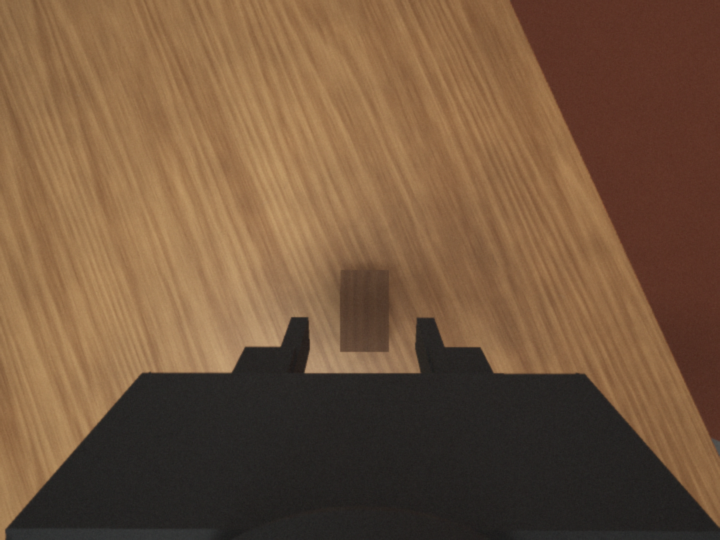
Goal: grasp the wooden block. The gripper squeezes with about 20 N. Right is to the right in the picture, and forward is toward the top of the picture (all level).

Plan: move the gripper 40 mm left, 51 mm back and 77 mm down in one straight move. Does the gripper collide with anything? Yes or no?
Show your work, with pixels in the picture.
Path of the gripper's tip: (362, 331) to (295, 406)
Height above the table: 100 mm to 22 mm
Nothing is in the way.
Answer: No

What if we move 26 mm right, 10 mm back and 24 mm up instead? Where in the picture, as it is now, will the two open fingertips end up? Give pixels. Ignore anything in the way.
(375, 365) and (500, 365)

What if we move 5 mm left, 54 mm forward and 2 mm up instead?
(297, 202) and (402, 201)
